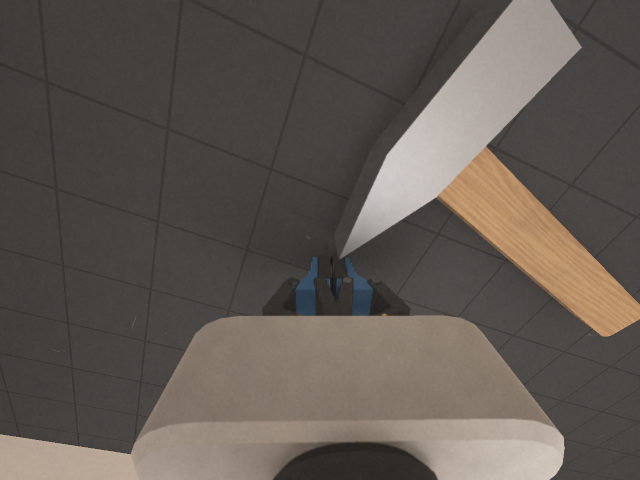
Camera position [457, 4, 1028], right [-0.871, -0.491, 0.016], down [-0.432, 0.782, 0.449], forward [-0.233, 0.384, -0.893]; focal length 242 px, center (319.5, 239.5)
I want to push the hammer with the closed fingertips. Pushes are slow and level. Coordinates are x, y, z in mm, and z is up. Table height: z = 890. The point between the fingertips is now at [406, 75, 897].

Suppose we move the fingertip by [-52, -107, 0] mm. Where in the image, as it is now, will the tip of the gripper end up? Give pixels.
[517, 158]

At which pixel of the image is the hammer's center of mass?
[443, 148]

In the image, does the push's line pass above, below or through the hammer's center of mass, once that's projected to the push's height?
Below it

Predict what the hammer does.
It slides, and turns counterclockwise by about 35° (seen from above).

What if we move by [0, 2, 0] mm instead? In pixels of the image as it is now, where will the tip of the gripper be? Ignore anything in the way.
[329, 271]

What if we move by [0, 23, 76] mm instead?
[312, 414]

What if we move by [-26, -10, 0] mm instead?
[371, 273]

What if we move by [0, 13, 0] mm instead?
[320, 283]

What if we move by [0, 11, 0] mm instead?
[321, 280]

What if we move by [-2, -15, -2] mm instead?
[345, 251]
